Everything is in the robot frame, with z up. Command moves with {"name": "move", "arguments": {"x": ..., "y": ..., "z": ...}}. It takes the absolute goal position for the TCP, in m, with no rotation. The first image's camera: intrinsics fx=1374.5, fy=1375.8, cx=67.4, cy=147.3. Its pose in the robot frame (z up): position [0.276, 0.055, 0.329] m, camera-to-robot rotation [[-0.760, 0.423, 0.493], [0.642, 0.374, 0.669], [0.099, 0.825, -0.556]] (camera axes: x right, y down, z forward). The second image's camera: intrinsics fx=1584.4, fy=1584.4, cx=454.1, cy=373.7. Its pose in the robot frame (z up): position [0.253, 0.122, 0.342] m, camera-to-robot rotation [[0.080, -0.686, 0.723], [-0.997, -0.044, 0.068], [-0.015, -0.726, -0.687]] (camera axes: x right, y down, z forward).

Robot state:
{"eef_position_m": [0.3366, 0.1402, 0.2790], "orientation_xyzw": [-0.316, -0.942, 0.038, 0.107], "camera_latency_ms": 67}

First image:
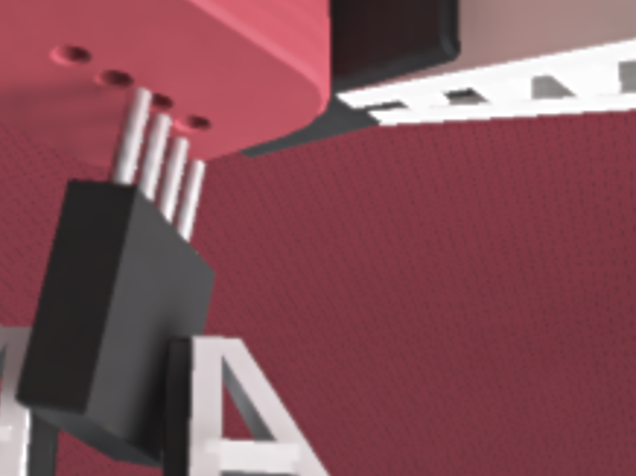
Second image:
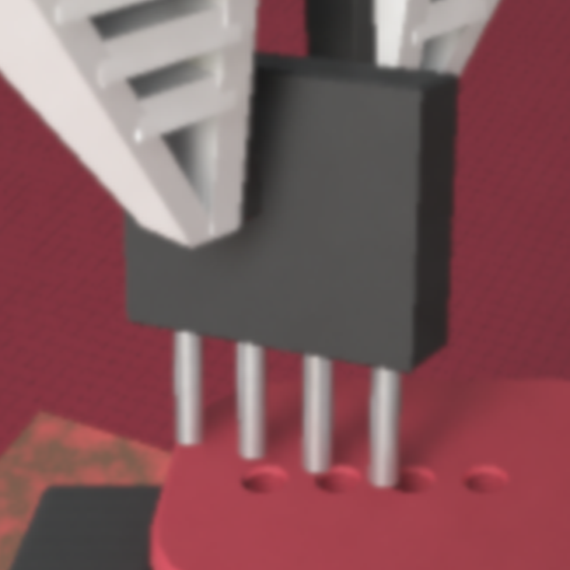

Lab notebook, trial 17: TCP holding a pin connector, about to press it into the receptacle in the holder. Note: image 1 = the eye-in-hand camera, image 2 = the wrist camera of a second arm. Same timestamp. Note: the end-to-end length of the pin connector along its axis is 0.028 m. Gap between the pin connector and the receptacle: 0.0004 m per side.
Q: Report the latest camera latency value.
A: 67 ms
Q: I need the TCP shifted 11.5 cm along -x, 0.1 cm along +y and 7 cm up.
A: {"name": "move", "arguments": {"x": 0.2216, "y": 0.1412, "z": 0.3490}}
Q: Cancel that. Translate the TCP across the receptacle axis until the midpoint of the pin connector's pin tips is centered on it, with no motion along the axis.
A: {"name": "move", "arguments": {"x": 0.3355, "y": 0.1338, "z": 0.2793}}
